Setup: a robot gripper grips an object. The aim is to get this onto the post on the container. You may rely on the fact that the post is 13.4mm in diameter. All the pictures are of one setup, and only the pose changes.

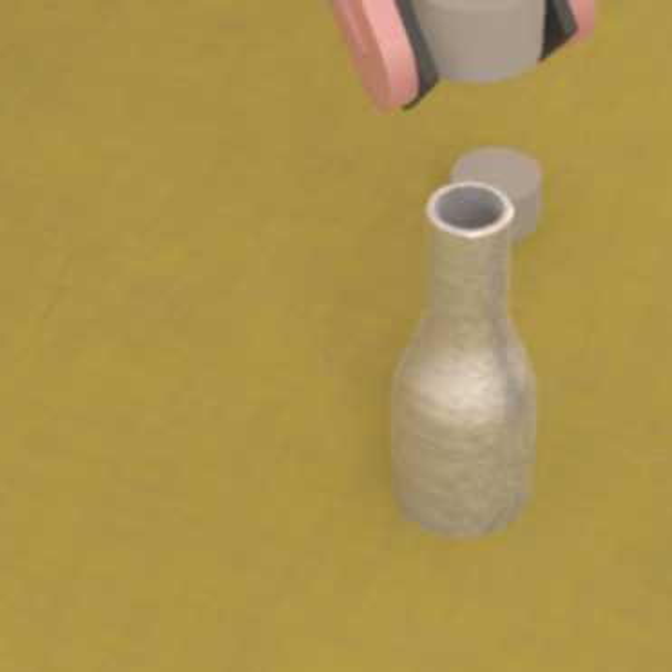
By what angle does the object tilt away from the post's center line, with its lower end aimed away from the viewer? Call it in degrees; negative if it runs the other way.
0
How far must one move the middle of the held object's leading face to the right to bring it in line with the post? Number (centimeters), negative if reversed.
0.0
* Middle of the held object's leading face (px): (474, 46)
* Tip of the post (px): (469, 207)
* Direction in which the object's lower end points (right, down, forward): [-0.02, 0.70, 0.71]
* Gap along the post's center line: 2.9 cm

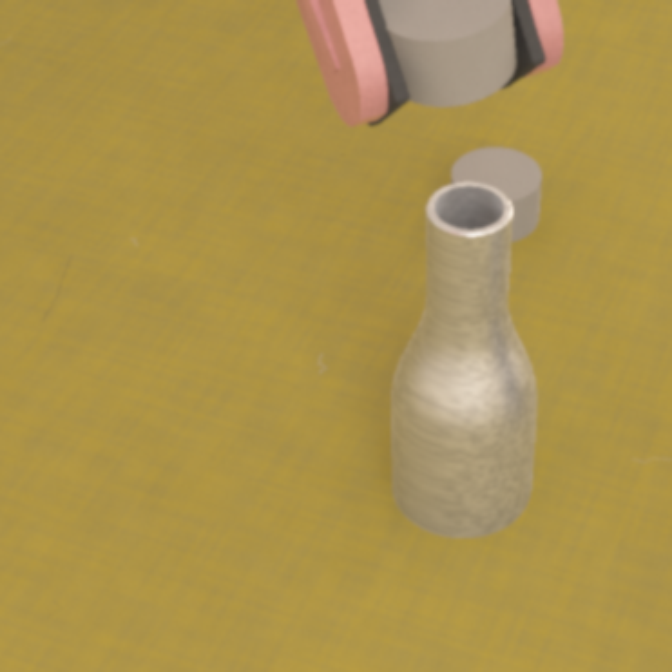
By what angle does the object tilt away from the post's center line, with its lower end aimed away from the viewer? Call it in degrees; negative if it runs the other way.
3
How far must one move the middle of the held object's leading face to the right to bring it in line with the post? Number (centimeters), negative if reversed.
0.3
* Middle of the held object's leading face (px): (450, 67)
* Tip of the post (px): (469, 207)
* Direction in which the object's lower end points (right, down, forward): [0.09, 0.66, 0.74]
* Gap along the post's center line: 2.3 cm

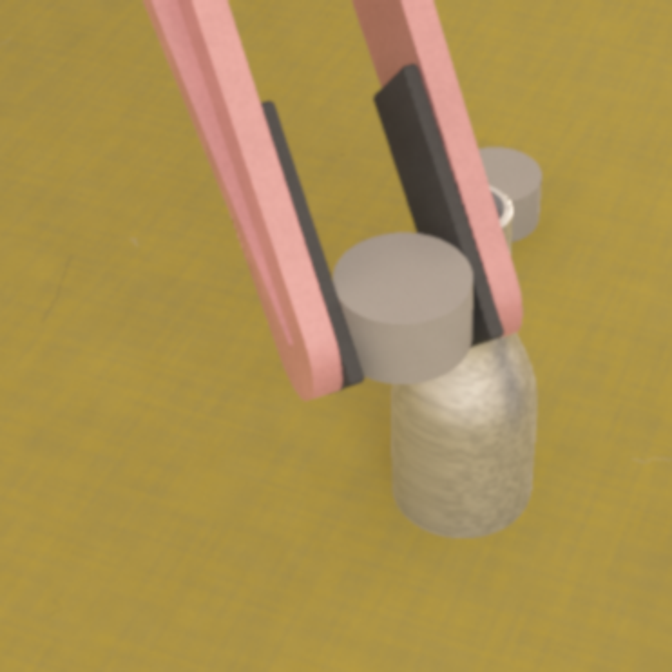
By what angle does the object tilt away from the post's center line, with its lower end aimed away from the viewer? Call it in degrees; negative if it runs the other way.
0
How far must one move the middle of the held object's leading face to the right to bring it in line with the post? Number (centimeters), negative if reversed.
1.0
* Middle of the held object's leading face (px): (404, 338)
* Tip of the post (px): (469, 207)
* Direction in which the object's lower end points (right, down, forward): [-0.01, 0.70, 0.72]
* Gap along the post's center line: 0.0 cm

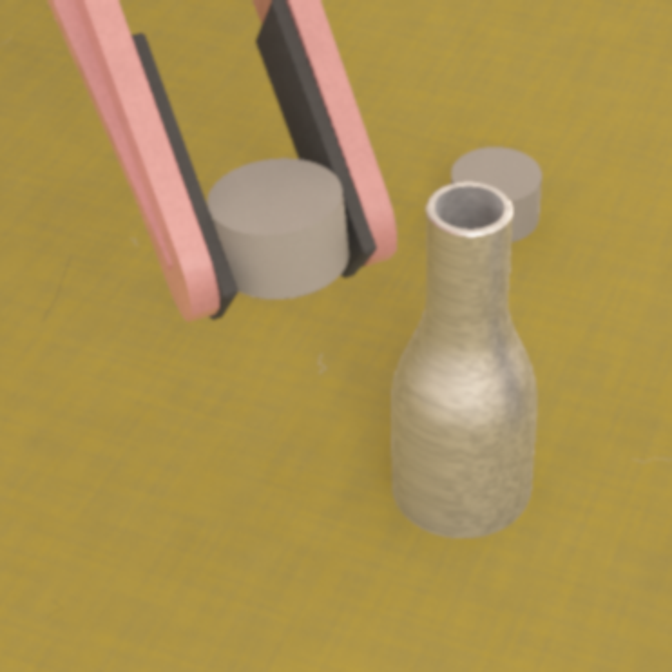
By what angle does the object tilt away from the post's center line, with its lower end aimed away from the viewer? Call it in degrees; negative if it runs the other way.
-4
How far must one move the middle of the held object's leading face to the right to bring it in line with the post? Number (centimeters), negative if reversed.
2.8
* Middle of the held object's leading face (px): (283, 260)
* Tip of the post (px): (469, 207)
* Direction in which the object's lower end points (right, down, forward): [0.04, 0.74, 0.67]
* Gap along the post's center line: 0.2 cm

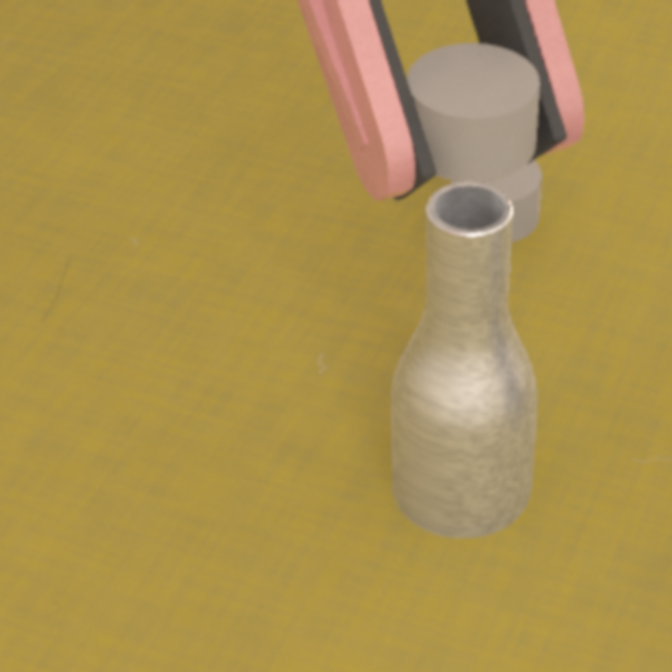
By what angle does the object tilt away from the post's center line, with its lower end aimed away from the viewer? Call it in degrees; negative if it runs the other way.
0
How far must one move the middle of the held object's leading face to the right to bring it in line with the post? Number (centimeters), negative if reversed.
0.0
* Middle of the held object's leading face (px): (471, 144)
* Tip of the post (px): (469, 207)
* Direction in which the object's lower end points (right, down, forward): [-0.02, 0.70, 0.71]
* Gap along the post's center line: 1.2 cm

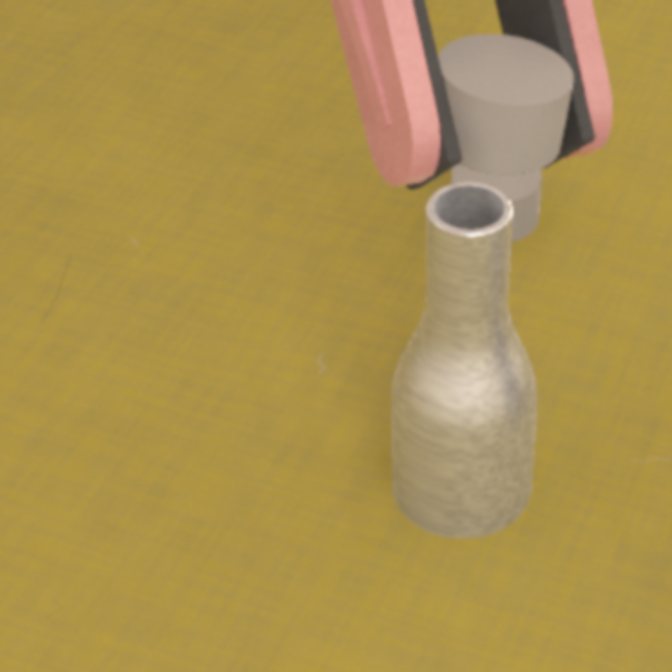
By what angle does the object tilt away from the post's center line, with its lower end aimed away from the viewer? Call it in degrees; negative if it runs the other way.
-4
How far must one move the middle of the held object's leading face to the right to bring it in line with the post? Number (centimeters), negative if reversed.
-0.3
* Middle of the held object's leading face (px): (494, 138)
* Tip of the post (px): (469, 207)
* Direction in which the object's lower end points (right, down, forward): [-0.13, 0.74, 0.66]
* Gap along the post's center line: 1.8 cm
